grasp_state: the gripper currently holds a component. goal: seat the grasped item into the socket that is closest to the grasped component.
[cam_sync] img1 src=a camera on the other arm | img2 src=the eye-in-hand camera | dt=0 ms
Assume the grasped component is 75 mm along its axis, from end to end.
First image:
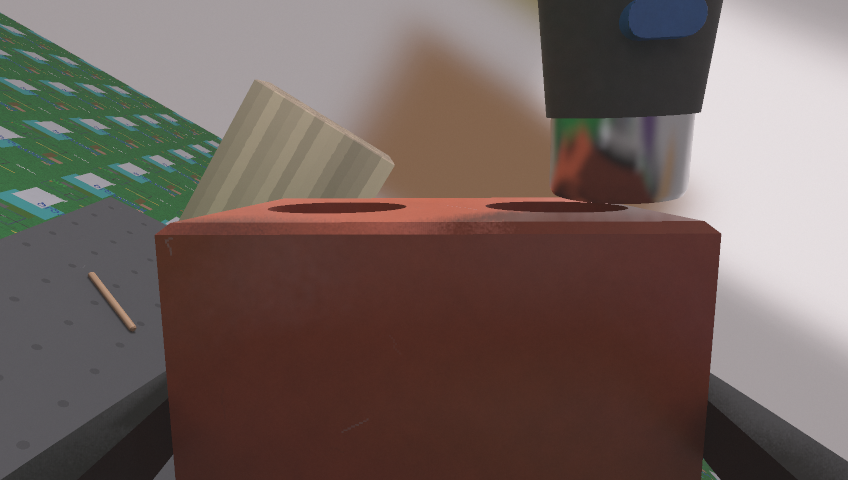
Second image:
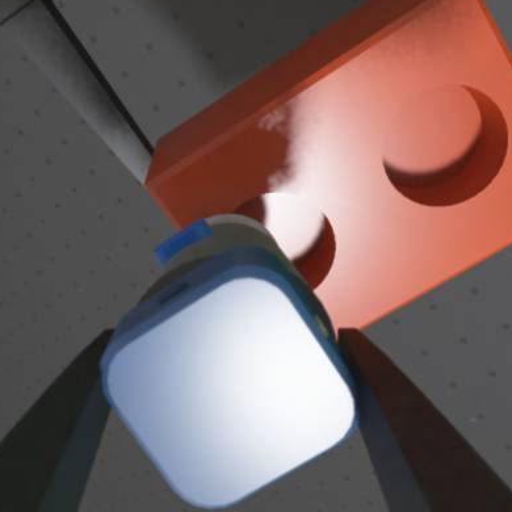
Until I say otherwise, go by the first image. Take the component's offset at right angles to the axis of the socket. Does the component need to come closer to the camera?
No.
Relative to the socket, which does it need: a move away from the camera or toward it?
away
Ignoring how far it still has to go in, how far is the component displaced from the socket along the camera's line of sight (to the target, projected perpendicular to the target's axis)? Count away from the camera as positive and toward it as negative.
-0.9 mm
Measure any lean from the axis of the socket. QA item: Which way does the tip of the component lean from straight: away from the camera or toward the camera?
The tip leans 8° away from the camera.
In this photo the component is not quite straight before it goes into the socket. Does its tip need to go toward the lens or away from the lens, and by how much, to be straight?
Toward the lens, 8°
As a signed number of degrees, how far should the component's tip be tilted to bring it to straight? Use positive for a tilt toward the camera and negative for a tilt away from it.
+8°
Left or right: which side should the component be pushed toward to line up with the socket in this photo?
left
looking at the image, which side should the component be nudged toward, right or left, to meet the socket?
left
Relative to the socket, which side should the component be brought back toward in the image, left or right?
Left
